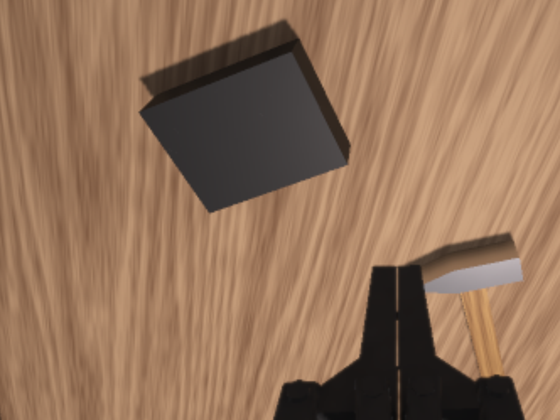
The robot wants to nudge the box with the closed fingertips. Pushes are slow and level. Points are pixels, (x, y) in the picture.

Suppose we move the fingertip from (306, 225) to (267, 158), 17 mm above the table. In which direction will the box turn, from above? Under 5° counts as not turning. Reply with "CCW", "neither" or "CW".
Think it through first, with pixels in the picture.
In the picture, it goes mostly up.
The center of mass is at (252, 129).
The push's line passes through the center of mass.
Pushing up, through the center of mass, slides it with almost no turn.
Answer: neither
